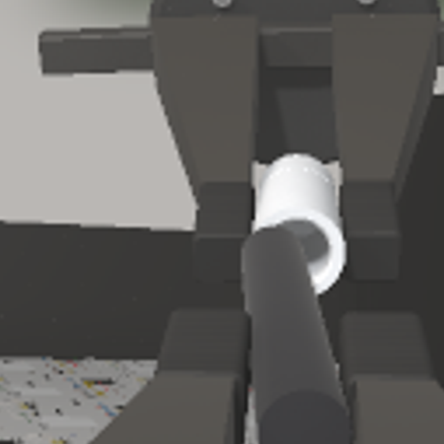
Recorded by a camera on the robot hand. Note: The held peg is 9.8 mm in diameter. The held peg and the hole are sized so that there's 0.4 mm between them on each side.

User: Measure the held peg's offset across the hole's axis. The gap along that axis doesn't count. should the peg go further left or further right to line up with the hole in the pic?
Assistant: further right
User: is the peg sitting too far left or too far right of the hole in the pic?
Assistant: too far left
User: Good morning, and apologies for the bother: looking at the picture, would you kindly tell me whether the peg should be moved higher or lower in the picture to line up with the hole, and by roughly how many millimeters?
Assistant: Lower, by 1.4 mm
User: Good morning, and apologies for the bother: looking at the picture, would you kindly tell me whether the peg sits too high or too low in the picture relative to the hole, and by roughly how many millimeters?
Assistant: Too high, by 1.4 mm
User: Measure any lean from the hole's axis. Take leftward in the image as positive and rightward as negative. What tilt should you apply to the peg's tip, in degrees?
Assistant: -3.9°
